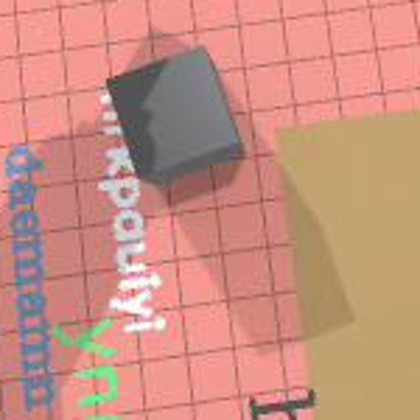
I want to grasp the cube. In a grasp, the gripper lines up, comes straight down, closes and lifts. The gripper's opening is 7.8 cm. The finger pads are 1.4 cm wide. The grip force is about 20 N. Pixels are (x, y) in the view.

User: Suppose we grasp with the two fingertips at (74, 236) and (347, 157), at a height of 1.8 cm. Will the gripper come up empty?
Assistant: Yes.
